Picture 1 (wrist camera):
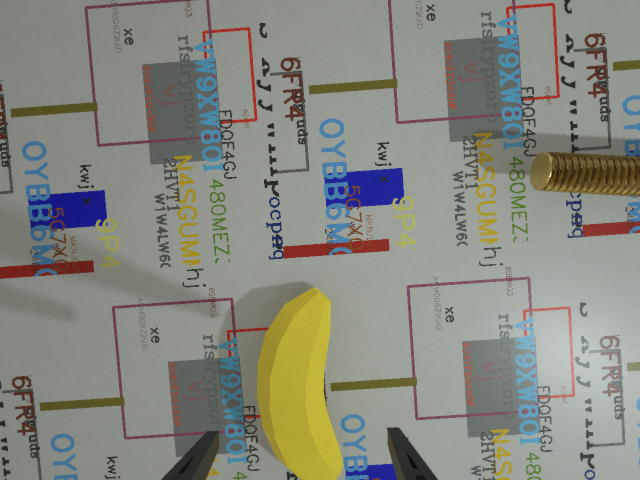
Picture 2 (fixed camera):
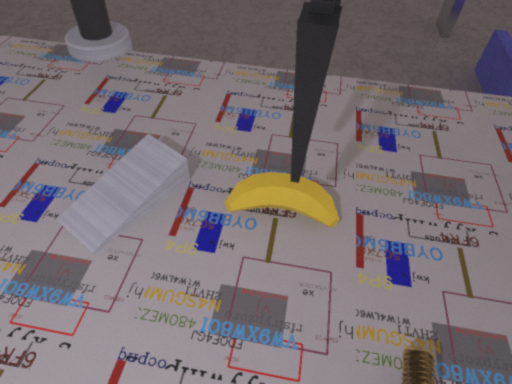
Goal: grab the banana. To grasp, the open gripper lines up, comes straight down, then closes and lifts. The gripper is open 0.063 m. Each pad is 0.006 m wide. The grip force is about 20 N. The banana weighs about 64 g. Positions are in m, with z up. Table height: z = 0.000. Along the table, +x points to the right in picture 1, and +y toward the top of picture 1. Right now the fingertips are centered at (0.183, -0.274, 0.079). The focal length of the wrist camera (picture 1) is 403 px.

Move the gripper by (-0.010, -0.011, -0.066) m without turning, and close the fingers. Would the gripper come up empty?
No.

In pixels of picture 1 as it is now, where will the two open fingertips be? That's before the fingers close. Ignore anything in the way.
(232, 394) and (348, 391)

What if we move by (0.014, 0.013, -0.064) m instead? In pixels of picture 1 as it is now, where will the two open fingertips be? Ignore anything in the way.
(276, 351) and (394, 348)

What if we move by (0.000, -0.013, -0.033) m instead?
(237, 429) and (375, 426)

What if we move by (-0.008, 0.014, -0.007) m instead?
(202, 396) and (364, 392)

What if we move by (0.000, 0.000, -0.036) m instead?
(239, 398) and (375, 395)

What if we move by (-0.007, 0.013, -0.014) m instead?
(210, 389) and (364, 385)

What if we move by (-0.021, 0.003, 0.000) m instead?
(163, 430) and (330, 426)

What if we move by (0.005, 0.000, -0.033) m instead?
(249, 401) and (387, 398)

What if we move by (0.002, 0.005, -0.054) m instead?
(250, 373) and (374, 370)
